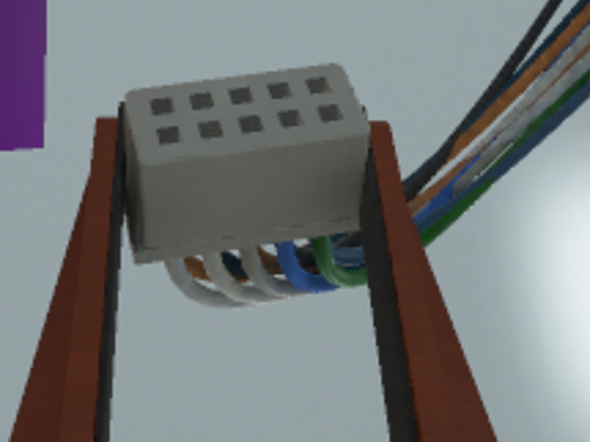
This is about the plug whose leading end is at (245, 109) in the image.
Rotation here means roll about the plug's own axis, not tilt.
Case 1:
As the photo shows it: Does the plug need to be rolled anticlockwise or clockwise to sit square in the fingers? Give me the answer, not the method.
clockwise
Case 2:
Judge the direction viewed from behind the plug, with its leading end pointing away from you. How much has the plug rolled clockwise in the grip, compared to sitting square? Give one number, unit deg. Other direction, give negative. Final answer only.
12
